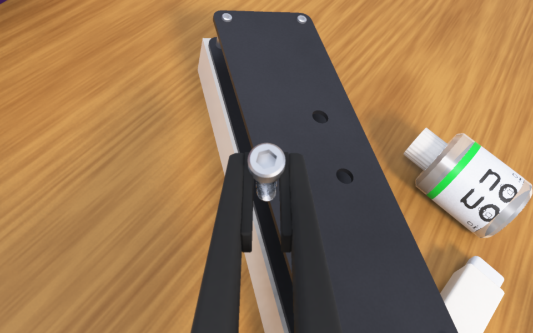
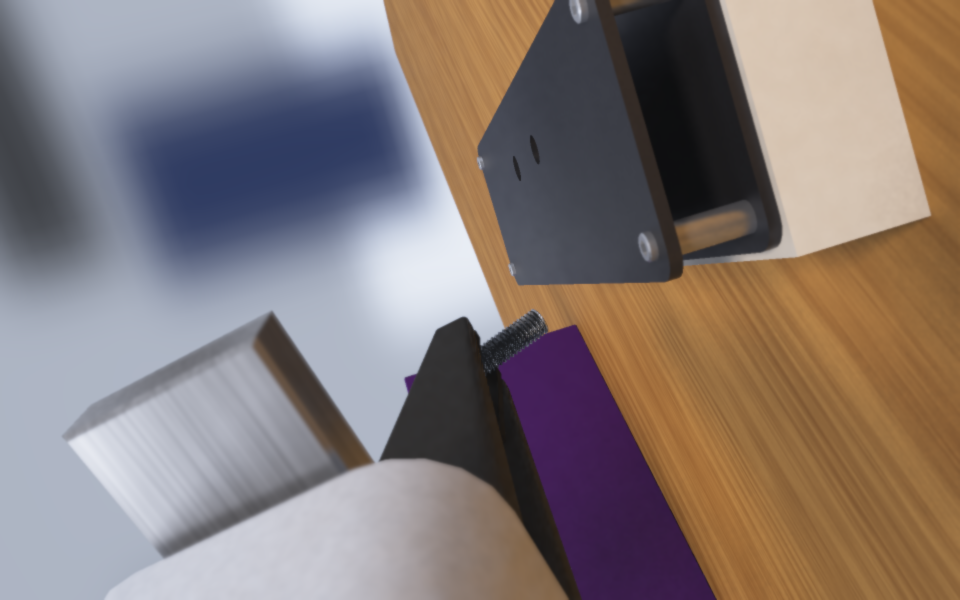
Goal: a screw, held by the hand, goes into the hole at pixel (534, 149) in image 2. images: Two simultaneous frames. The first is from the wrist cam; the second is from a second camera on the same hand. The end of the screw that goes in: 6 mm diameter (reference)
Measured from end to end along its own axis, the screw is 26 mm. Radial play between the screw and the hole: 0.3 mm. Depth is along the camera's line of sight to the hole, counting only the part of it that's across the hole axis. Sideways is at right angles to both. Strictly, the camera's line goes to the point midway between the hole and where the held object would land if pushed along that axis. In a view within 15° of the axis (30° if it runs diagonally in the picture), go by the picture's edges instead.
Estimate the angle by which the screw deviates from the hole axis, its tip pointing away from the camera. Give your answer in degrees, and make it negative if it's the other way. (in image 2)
10

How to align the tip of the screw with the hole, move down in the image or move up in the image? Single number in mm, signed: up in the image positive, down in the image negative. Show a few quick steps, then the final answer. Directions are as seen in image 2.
Tip at (540, 320), hole at (534, 149)
Gap along the axis ≈ 10.7 mm
Pushed straight in, it lands at (589, 305)
Its miss has a component of 164.3 px down in the image
Scale that way ≈ 4.74 px/mm
Offset = 164.3 / 4.74 = 34.7 mm
=> 34.7

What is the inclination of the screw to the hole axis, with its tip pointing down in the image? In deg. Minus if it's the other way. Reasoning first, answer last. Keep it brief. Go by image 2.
Tip at (540, 320)
10 mm back along its center line: (501, 347)
If it were straight, that would be at (494, 334)
The difference has a component of 13.7 px down in the image
At about 4.88 px/mm, that's 13.7 / 4.88 = 2.8 mm
Its rear end leans asin(2.8 / 10) = 16° that way, so its tip points up in the image
=> -16

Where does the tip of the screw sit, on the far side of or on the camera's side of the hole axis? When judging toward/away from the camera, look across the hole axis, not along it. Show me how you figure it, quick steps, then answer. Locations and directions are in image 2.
Image 2: tip at (540, 320), hole at (534, 149)
Image 1: tip at (266, 192), hole at (344, 176)
Let g be the gap along the axis, d the offset away from image 2's camera, and s the offset downward in image 2
s ≈ 34.7 mm
In image 2 it looks 7.9 mm out along the axis: 0.98 g + 0.2 d - 0.02 s = 7.9
In image 1 it looks -16.2 mm across the axis (right is positive): -0.75 d - 0.67 s = -16.2
Solving: g = 10.7 mm, d = -9.4 mm
=> Camera's side
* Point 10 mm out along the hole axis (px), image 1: (356, 160)
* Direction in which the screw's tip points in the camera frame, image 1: [0.00, 0.37, 0.93]
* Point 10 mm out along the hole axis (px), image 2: (490, 162)
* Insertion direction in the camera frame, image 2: [0.95, -0.29, 0.09]
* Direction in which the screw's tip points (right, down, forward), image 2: [0.80, -0.55, 0.23]
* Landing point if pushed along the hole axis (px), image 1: (258, 209)

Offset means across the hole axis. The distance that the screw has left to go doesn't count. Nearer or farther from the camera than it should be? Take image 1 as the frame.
nearer

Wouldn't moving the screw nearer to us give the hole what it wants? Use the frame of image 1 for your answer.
No
